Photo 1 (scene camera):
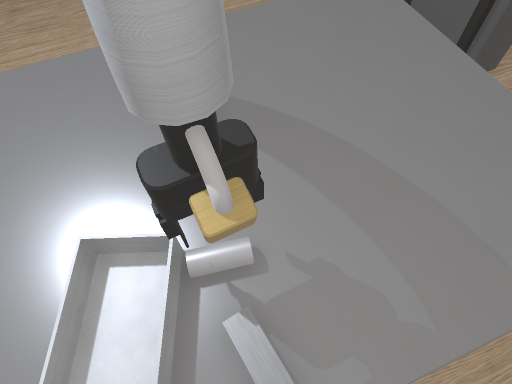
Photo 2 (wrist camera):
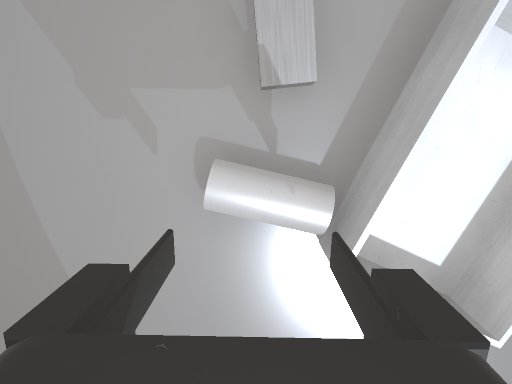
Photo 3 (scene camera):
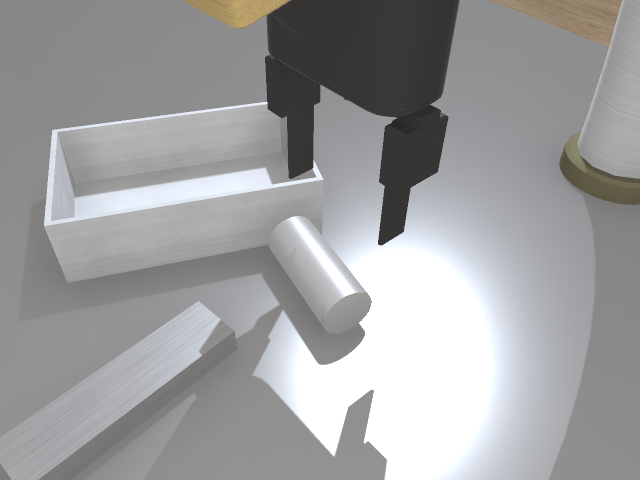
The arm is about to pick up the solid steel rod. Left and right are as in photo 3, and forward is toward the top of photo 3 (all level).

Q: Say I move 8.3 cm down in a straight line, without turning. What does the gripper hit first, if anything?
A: The solid steel rod
